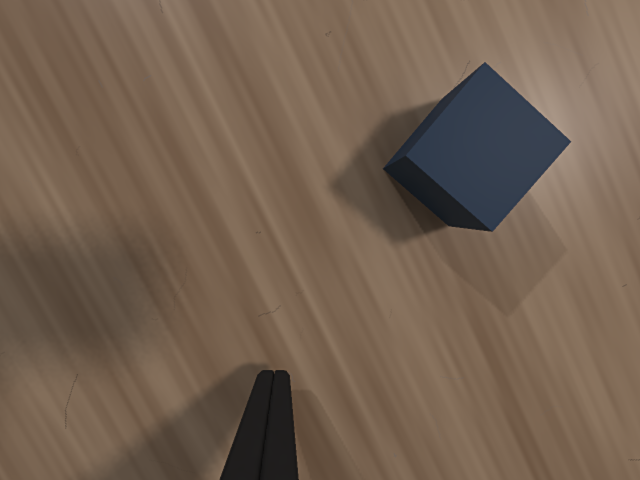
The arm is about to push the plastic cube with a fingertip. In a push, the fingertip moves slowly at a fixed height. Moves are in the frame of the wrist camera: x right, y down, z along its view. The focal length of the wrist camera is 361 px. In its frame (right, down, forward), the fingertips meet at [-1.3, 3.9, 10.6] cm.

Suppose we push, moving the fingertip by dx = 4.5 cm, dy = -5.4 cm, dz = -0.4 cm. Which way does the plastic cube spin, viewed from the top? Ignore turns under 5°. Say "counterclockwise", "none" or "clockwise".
none
